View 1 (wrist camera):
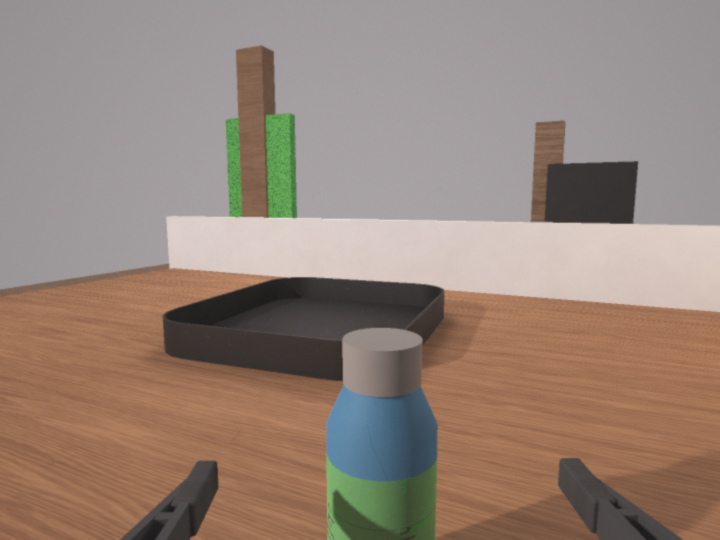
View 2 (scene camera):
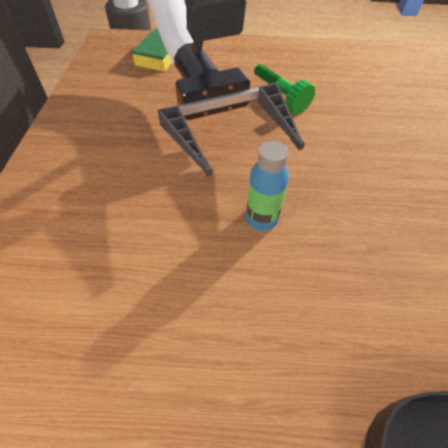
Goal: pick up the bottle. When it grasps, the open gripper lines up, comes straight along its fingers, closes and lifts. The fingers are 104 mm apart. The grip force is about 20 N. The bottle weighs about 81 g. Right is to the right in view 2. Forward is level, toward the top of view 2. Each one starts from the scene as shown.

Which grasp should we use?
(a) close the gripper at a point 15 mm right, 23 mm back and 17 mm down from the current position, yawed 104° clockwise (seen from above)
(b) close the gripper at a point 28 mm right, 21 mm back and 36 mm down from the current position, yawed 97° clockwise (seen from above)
(a)

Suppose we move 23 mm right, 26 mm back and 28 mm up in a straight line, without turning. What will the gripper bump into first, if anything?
Nothing

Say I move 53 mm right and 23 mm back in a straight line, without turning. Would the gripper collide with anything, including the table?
Yes

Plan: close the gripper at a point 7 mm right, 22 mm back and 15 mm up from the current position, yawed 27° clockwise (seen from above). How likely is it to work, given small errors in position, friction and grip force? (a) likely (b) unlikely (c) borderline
c

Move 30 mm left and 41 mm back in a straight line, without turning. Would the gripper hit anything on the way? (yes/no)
yes
